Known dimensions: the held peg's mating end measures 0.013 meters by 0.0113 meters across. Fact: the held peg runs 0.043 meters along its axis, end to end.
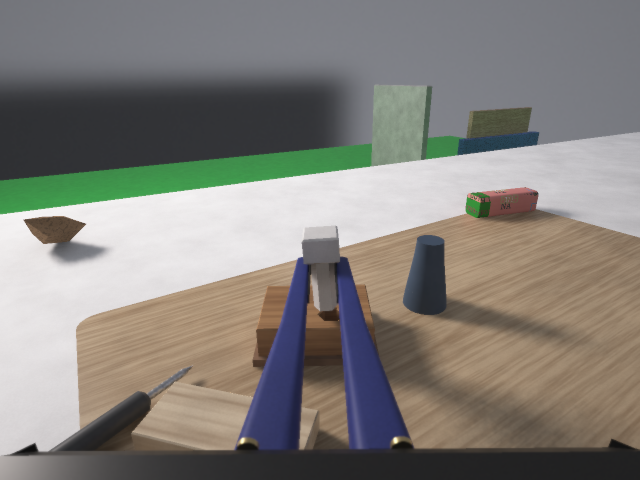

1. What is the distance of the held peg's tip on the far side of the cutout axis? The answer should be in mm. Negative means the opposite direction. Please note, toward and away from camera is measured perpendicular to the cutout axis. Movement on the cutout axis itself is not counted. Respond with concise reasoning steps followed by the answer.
Tip at (325, 305), cutout at (330, 314)
Gap along the axis ≈ 7.0 mm
Pushed straight in, it lands at (326, 316)
Its miss has a component of 1.9 px toward the camera
Scale that way ≈ 1.02 px/mm
Offset = 1.9 / 1.02 = 1.9 mm
Answer: -1.9
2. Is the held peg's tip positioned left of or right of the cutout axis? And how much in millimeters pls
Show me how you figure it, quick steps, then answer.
Tip at (325, 305), cutout at (330, 314)
Gap along the axis ≈ 7.0 mm
Pushed straight in, it lands at (326, 316)
Its miss has a component of 4.8 px left
Scale that way ≈ 1.79 px/mm
Offset = 4.8 / 1.79 = 2.7 mm
Answer: left, 2.7 mm
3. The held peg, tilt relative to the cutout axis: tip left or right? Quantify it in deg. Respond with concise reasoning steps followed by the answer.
Tip at (325, 305)
30 mm back along its center line: (322, 256)
If it were straight, that would be at (325, 255)
The difference has a component of 3.3 px left
At about 1.92 px/mm, that's 3.3 / 1.92 = 1.7 mm
Its top leans asin(1.7 / 30) = 3° that way, so its tip points right
Answer: right, 3°
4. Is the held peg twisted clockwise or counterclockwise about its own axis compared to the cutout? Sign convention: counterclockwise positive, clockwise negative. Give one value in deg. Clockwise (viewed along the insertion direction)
0
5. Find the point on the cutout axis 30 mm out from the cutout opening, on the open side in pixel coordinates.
(330, 266)
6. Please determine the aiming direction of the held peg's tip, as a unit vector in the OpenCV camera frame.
[0.07, 0.92, 0.39]
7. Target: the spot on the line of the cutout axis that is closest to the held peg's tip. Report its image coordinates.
(330, 303)
